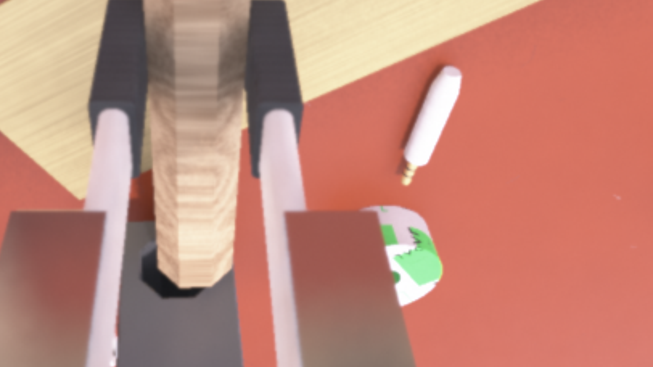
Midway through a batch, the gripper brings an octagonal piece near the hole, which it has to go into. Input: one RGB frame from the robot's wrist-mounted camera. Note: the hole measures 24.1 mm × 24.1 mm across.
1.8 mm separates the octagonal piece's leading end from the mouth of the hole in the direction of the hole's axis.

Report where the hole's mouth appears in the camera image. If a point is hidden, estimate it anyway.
(177,263)

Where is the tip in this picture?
(195,256)

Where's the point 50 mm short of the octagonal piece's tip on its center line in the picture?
(196,153)

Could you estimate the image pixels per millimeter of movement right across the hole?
3.0

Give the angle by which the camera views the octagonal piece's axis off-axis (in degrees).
34 deg

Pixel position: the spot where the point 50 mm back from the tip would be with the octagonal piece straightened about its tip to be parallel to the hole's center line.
(202,154)

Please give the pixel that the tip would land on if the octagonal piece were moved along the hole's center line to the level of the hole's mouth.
(195,260)

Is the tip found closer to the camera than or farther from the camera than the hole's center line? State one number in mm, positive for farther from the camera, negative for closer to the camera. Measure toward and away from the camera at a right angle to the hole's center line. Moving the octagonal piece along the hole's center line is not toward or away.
1.6

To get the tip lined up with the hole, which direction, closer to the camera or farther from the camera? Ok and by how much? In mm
Closer, 1.6 mm

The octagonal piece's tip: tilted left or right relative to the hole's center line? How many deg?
Right, 2 deg

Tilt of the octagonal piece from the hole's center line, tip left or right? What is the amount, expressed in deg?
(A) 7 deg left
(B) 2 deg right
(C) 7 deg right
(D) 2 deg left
B
